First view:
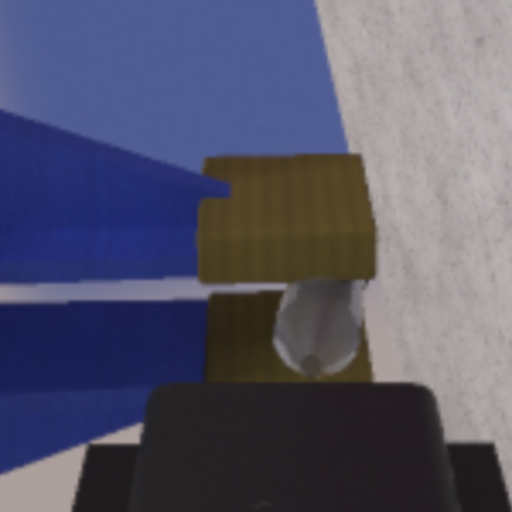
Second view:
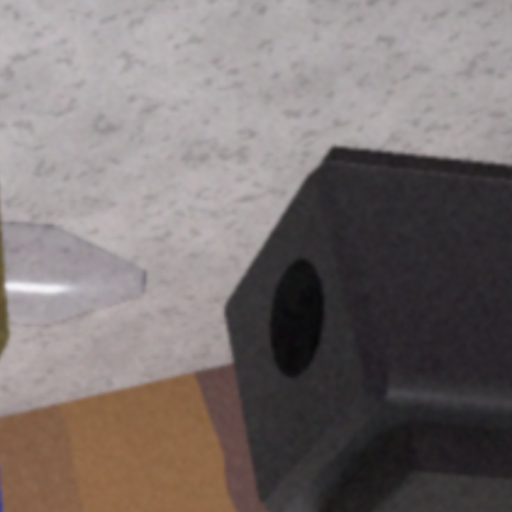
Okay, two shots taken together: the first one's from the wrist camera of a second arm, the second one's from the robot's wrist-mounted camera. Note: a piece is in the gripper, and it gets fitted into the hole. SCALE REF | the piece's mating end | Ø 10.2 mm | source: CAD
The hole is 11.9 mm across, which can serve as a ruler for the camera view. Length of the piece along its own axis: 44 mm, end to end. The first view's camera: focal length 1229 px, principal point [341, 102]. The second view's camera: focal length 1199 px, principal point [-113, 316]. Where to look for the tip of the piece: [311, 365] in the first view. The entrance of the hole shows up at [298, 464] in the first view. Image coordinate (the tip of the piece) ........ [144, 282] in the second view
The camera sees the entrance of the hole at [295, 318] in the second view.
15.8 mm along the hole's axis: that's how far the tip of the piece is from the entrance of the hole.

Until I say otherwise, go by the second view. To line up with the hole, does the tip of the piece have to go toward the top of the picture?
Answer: no

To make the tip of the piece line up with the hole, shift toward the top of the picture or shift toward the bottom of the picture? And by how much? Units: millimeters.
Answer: 2.2 mm down

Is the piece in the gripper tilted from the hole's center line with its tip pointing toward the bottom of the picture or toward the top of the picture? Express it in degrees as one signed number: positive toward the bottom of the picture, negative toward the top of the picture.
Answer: -1

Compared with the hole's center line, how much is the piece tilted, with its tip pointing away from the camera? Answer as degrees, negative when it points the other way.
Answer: -11

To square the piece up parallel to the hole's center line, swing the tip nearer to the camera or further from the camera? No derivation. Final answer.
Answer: further
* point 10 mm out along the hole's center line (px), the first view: [297, 406]
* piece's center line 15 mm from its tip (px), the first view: [319, 318]
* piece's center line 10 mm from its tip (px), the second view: [41, 275]
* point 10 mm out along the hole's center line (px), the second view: [198, 309]
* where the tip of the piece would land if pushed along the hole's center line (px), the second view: [298, 296]
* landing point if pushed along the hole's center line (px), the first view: [315, 452]
